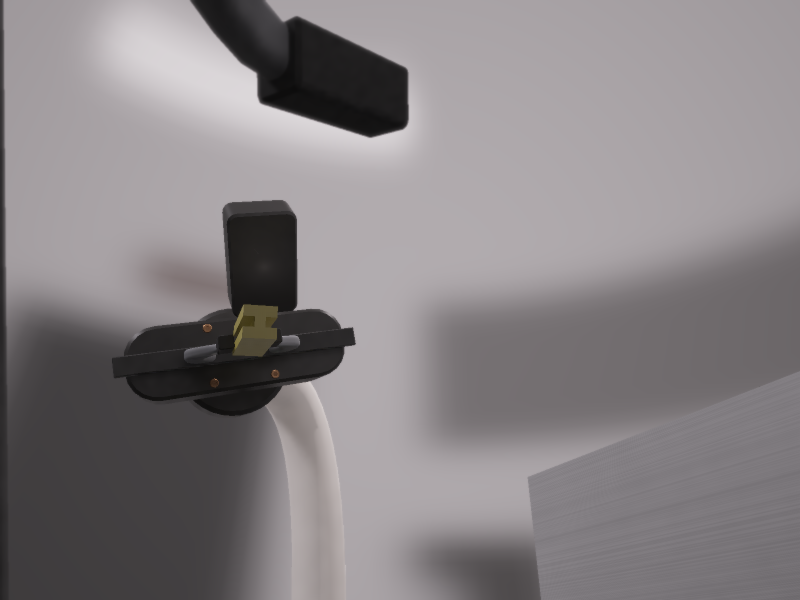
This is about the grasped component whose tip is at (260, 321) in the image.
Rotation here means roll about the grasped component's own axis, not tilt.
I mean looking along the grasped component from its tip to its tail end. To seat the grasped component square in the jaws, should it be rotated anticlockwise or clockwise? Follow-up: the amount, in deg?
Anticlockwise, 10°

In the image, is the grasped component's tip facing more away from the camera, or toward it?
Toward

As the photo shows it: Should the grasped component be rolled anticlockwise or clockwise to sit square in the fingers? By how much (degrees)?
Anticlockwise, 10°

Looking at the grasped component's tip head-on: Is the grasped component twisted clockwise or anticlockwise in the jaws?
Clockwise
